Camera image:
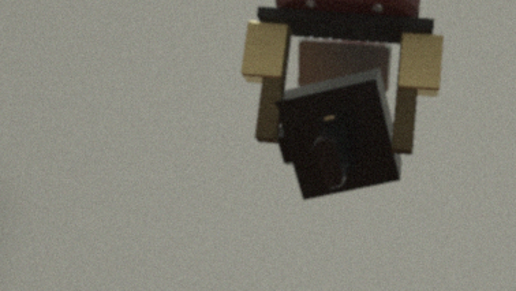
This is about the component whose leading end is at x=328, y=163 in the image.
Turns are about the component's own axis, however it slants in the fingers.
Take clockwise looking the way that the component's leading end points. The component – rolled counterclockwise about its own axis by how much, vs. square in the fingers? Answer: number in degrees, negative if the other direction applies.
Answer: -17
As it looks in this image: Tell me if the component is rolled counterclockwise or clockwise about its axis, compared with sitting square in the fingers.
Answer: counterclockwise
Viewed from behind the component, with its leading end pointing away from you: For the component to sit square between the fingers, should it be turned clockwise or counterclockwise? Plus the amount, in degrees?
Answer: counterclockwise, 17°
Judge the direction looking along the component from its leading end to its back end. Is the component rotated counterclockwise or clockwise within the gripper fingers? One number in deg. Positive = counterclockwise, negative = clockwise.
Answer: 17
